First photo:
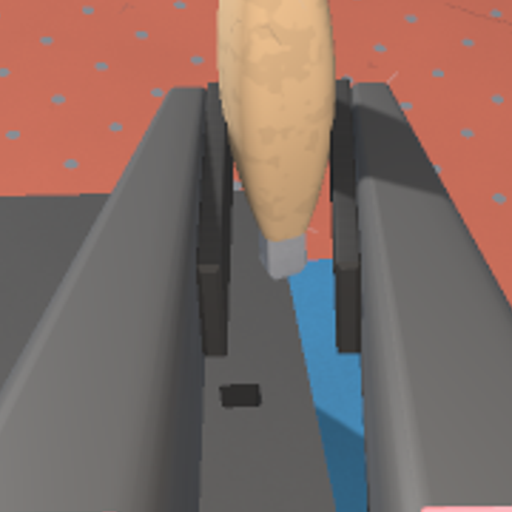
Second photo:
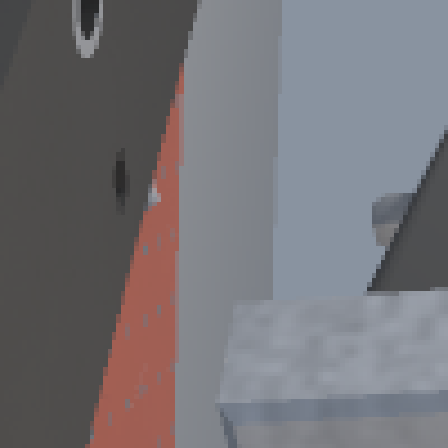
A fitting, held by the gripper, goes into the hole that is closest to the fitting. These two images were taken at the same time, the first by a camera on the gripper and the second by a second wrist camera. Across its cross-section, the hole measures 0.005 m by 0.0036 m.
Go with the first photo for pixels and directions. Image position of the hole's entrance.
(240, 395)
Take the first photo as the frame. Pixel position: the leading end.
(283, 270)
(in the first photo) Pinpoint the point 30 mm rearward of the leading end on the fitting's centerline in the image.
(275, 48)
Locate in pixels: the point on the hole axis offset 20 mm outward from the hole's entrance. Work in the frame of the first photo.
(253, 277)
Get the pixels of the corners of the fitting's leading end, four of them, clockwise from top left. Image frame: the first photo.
(266, 267), (293, 260), (300, 272), (273, 280)
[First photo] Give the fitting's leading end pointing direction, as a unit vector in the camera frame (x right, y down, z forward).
[0.02, 0.79, 0.62]
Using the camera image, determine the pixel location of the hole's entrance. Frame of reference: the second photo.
(121, 182)
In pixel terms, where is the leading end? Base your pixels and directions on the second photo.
(375, 223)
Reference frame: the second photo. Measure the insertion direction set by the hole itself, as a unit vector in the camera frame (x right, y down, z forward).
[-1.00, -0.05, 0.00]
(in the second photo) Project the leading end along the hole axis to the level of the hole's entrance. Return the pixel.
(125, 211)
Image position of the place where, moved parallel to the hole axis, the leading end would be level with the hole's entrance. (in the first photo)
(267, 396)
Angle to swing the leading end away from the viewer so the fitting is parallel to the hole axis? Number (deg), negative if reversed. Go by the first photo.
2
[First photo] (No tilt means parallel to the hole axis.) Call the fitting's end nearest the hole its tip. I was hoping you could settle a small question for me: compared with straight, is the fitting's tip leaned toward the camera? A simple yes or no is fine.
Yes
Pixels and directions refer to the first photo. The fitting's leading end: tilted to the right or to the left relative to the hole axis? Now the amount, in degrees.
Right, 7°
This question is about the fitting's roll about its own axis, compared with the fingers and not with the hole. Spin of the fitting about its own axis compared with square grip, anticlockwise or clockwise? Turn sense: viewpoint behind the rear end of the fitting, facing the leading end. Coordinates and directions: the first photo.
Anticlockwise
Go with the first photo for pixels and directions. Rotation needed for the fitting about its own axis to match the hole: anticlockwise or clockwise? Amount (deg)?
Clockwise, 13°
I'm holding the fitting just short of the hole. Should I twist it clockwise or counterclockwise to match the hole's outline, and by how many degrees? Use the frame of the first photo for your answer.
Clockwise, 13 degrees.
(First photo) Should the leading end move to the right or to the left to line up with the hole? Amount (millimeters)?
Left, 3 mm
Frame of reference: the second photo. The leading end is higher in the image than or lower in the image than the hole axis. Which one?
Lower
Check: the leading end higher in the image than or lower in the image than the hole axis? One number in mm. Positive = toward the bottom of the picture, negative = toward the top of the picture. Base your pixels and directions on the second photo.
2
